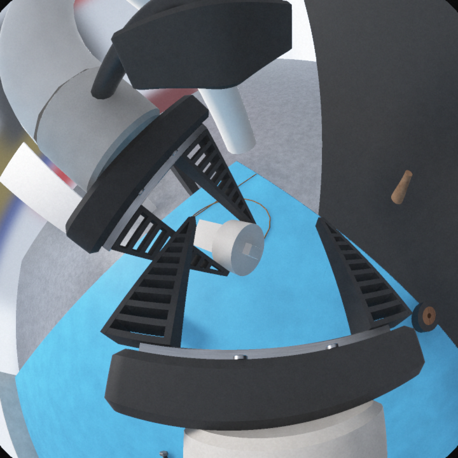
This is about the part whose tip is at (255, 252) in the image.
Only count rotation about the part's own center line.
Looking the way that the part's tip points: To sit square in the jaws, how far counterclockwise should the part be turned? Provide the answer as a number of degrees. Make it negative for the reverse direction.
14
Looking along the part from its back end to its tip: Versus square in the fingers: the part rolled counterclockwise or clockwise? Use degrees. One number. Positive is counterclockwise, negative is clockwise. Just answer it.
-14
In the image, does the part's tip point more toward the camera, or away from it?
Toward
